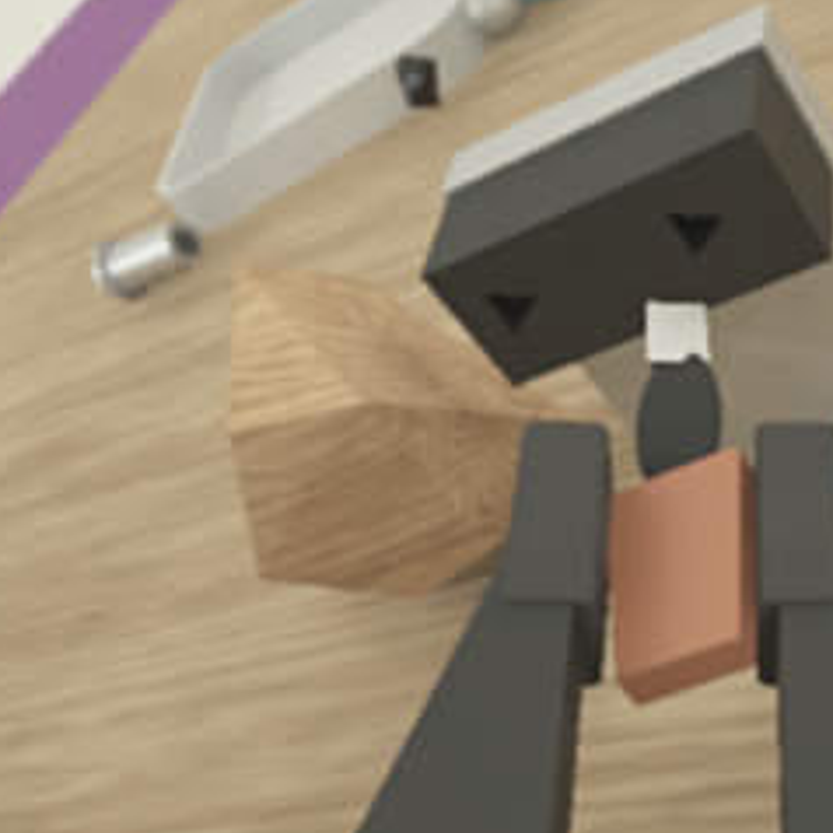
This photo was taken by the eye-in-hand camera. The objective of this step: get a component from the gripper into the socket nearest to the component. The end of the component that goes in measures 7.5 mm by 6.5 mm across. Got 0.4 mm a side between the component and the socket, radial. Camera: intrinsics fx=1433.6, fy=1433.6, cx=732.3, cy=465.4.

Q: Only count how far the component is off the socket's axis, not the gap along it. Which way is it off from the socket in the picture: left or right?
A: Left
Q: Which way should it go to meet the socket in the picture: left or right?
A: Right
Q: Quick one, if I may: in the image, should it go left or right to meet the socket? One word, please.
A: right
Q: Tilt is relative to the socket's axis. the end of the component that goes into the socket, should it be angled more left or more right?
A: right
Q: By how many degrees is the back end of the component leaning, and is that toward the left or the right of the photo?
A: 6°, toward the right.
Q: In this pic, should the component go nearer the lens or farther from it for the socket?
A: Farther
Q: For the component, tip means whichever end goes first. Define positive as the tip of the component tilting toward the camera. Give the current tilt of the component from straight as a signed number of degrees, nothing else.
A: -5
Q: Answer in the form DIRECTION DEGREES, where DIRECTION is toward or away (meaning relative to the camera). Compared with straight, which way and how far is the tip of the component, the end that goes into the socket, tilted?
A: away 5
